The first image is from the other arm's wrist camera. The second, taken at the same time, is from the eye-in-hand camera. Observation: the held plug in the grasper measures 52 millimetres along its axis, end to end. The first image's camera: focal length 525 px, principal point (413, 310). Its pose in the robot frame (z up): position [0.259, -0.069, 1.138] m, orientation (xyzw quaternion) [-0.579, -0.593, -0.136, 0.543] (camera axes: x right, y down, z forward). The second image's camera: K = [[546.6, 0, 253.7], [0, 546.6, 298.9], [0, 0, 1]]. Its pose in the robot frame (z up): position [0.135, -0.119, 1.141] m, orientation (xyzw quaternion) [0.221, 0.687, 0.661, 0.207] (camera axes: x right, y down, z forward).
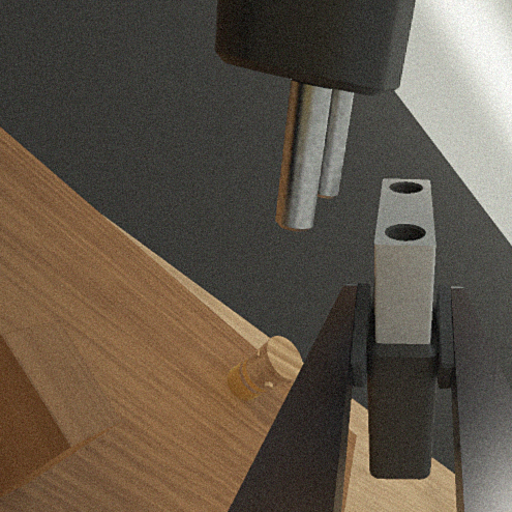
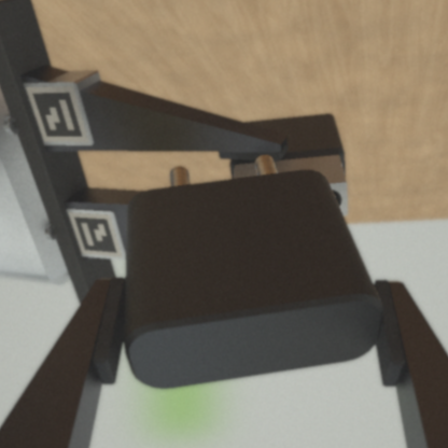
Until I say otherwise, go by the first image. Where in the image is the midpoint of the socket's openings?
(405, 207)
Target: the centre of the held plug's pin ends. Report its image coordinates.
(310, 209)
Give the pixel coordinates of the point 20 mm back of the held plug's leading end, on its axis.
(332, 46)
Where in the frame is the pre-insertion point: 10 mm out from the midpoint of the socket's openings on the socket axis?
(407, 145)
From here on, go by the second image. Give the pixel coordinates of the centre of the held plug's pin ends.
(221, 167)
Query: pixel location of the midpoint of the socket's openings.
(289, 204)
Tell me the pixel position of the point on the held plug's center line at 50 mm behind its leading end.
(255, 336)
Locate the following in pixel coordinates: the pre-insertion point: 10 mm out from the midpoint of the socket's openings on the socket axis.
(290, 224)
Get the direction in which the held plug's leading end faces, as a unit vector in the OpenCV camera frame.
[-0.15, -0.70, 0.69]
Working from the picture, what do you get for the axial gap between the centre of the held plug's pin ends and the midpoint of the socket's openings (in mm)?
5.2 mm
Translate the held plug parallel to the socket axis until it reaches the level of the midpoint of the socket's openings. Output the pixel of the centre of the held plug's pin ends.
(223, 159)
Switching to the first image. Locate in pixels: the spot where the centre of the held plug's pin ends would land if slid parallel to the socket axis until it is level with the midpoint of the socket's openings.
(313, 244)
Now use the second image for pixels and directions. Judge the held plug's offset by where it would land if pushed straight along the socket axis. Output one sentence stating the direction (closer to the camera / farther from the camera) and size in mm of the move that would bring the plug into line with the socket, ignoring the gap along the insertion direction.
Move it 10.5 mm farther from the camera.
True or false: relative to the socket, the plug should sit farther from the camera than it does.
True
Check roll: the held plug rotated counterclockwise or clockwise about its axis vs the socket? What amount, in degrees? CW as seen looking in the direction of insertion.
Clockwise, 3°
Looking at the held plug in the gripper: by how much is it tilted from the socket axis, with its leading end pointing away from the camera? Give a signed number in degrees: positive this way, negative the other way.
-9
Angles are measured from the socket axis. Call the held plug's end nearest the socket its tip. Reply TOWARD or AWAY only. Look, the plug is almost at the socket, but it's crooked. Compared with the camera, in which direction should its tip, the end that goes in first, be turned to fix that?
AWAY
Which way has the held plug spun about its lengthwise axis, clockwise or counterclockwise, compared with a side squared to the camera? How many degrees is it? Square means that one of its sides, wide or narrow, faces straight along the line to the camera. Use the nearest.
Clockwise, 5°
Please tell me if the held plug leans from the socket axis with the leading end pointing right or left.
Left
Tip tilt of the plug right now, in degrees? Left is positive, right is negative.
+11°
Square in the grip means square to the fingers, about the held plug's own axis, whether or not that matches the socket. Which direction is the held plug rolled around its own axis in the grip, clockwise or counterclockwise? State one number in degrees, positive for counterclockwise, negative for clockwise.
4
